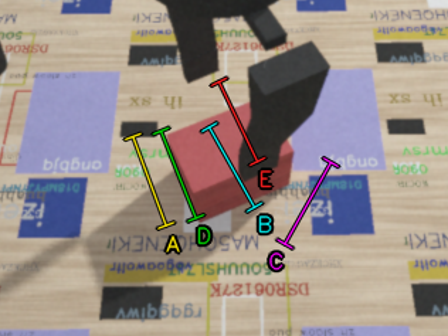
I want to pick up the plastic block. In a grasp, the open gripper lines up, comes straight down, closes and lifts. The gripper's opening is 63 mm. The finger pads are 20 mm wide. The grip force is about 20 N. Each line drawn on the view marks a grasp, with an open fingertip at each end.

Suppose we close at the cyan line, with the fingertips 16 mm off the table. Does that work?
Yes.
